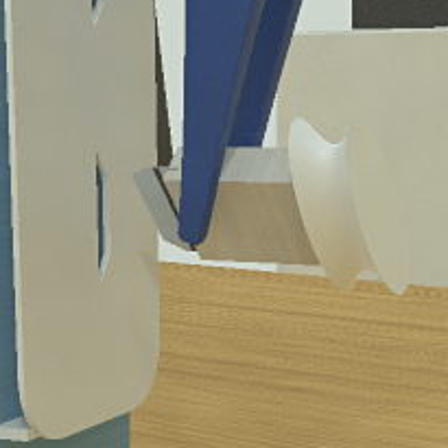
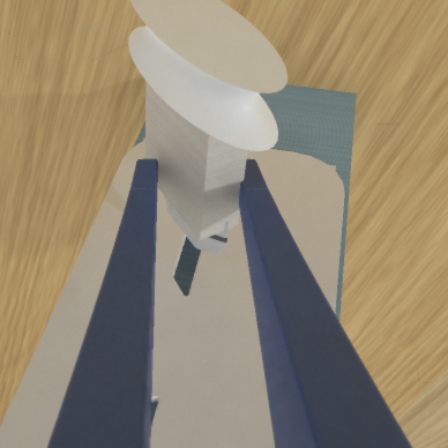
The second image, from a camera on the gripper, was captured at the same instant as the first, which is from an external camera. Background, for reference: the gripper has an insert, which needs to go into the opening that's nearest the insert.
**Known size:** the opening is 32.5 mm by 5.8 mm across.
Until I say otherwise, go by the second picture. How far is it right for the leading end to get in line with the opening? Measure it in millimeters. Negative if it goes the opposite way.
1.0
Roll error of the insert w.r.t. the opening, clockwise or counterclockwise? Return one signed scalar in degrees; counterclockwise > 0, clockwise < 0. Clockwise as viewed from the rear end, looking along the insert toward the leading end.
43
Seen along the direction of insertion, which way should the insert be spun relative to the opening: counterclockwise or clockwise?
It should be spun clockwise.
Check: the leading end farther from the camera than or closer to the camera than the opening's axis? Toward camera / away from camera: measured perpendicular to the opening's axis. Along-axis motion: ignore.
closer
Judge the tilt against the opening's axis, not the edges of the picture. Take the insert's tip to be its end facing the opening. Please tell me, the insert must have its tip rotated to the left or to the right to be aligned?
To the right.
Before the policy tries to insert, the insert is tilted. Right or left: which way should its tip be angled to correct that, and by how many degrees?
Right, 2 degrees
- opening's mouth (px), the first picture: [103, 216]
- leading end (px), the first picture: [150, 203]
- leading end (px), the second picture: [187, 227]
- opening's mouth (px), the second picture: [190, 252]
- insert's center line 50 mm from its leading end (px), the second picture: [197, 77]
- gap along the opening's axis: 13.8 mm
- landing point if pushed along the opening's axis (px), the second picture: [186, 261]
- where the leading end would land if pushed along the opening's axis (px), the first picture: [103, 201]
